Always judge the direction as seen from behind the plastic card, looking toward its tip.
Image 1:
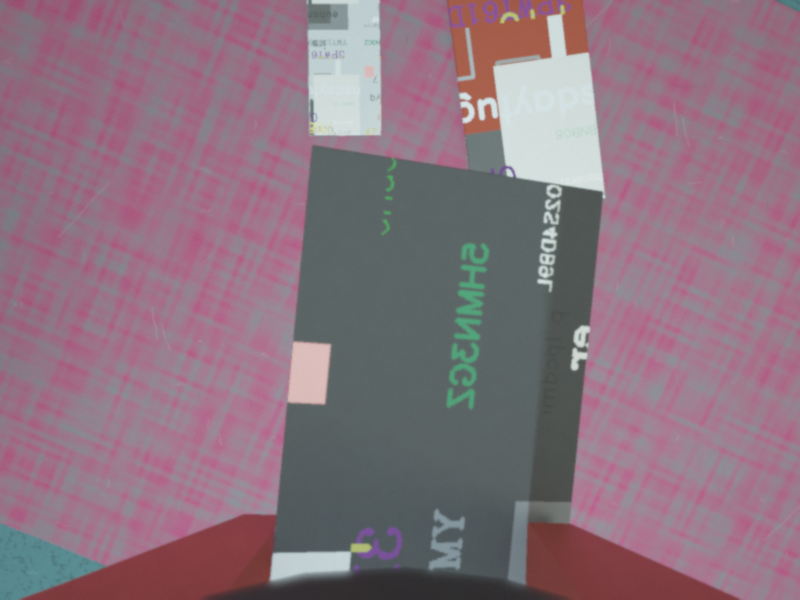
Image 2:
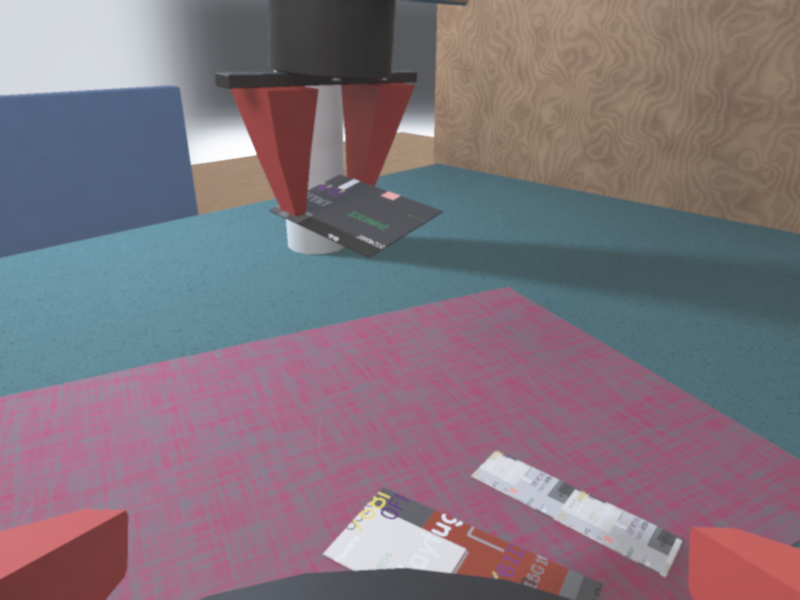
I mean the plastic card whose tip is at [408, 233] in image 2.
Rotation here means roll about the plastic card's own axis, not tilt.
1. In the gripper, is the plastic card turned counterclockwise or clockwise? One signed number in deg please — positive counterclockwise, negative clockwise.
-16
